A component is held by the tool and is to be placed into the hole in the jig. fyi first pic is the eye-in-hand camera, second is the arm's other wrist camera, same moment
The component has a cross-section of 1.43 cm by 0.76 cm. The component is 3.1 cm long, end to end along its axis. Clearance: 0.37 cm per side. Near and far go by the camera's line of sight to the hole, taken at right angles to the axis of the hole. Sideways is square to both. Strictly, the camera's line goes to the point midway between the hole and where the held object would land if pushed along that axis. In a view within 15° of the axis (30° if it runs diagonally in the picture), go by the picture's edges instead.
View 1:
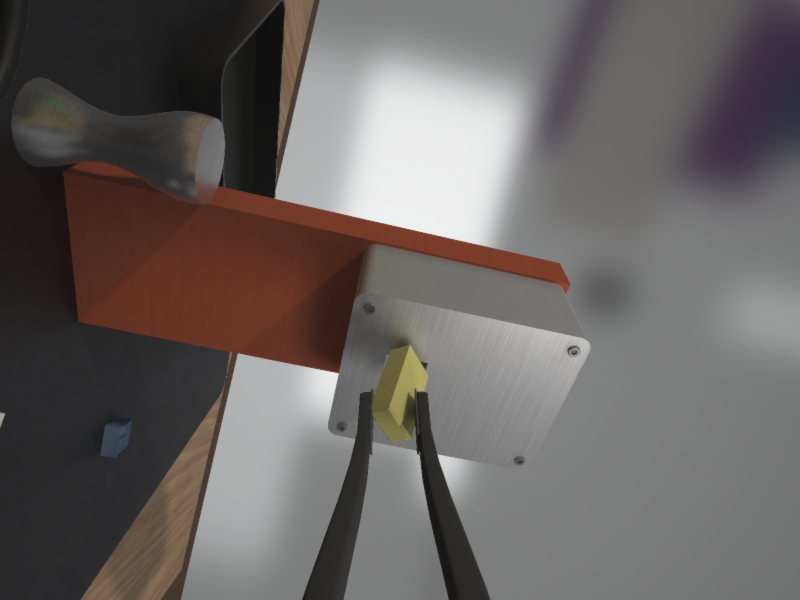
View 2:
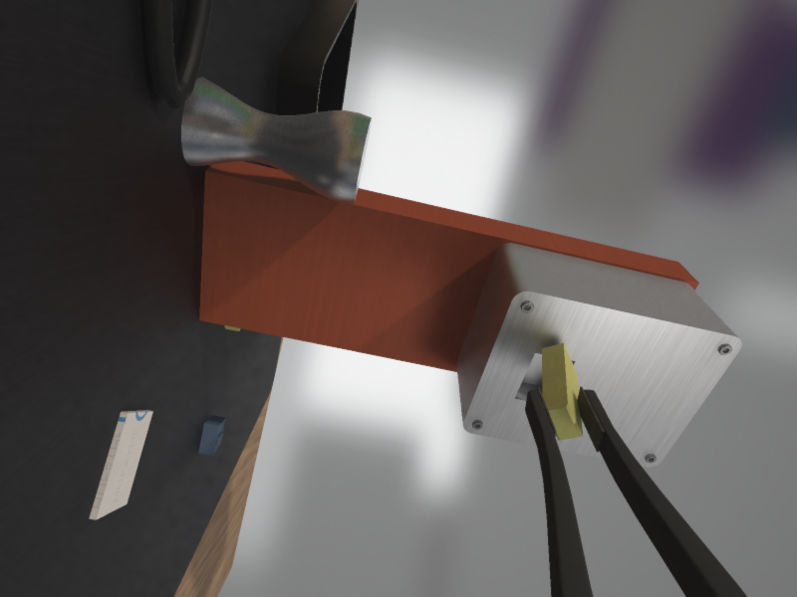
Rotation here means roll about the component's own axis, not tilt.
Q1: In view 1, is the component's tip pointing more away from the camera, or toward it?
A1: Away

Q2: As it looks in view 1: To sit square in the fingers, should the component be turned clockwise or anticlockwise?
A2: Clockwise

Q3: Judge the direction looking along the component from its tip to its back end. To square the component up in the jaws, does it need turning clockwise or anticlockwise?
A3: Anticlockwise
